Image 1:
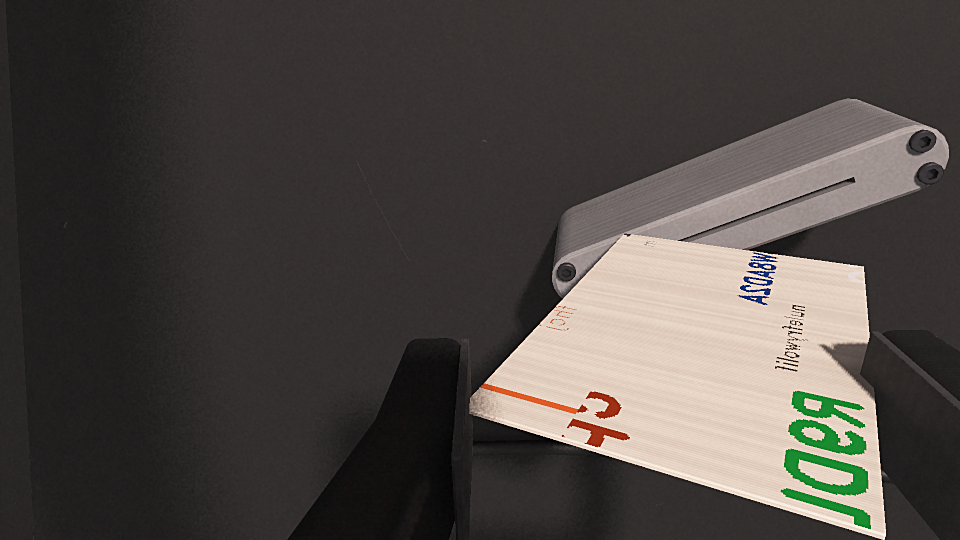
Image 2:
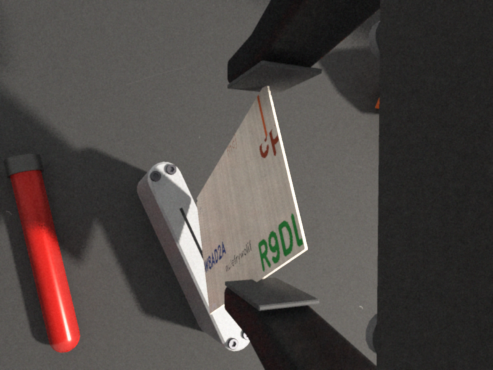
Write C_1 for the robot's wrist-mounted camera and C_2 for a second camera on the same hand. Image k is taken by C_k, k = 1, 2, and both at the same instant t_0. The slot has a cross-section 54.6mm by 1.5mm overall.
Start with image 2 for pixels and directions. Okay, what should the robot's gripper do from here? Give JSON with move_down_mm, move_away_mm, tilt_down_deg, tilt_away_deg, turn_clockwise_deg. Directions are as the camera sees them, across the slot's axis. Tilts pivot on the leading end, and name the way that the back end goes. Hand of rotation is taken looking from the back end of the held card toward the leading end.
{"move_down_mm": 2.6, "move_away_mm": 4.1, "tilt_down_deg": 19, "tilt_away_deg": 2, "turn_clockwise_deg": -24}
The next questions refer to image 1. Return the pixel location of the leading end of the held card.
[734, 250]
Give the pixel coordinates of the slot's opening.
[740, 221]
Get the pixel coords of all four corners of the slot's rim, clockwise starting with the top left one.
[638, 254], [850, 178], [852, 183], [640, 259]
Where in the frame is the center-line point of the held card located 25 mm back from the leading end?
[717, 288]
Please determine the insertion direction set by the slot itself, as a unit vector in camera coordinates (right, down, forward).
[0.16, -0.40, 0.90]
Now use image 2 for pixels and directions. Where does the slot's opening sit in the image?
[204, 259]
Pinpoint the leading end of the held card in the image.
[203, 253]
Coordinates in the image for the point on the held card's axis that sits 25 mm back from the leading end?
[219, 233]
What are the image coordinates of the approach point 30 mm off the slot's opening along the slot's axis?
[224, 261]
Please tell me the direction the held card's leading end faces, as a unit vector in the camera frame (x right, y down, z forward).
[-0.35, 0.46, 0.81]
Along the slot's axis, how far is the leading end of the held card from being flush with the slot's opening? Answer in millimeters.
11 mm
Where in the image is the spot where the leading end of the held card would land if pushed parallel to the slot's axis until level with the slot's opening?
[196, 252]
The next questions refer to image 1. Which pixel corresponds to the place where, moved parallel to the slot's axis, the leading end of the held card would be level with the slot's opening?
[725, 234]
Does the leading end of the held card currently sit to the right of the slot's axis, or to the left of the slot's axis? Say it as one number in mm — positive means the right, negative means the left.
-3
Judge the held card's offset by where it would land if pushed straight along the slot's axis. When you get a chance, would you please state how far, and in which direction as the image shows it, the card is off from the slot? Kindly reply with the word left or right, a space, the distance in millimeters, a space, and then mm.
left 3 mm
